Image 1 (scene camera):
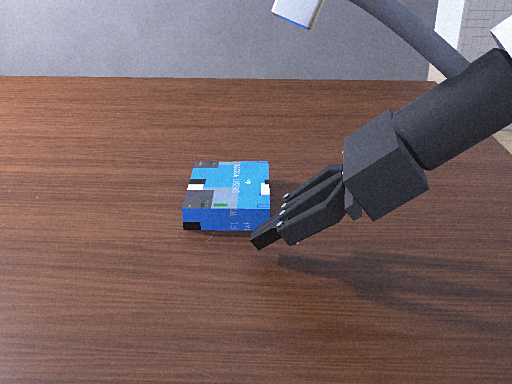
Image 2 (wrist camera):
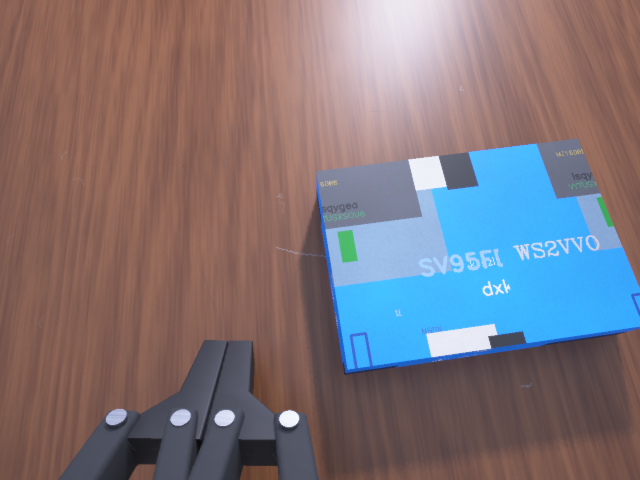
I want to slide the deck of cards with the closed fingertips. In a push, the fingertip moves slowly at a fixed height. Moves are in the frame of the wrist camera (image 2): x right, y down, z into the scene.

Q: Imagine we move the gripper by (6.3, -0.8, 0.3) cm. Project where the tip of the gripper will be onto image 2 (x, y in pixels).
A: (437, 324)

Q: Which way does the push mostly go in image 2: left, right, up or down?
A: right

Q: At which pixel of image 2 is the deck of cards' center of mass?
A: (465, 252)

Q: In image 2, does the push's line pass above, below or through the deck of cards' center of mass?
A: Below it

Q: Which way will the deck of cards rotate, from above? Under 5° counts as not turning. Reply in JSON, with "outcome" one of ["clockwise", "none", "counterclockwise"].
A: {"outcome": "counterclockwise"}

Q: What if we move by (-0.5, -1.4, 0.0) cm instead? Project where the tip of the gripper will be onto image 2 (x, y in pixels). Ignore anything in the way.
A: (213, 305)

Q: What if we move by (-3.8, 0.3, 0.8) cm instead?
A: (114, 356)

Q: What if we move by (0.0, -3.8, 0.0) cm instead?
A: (229, 225)

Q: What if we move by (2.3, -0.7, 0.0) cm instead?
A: (308, 330)
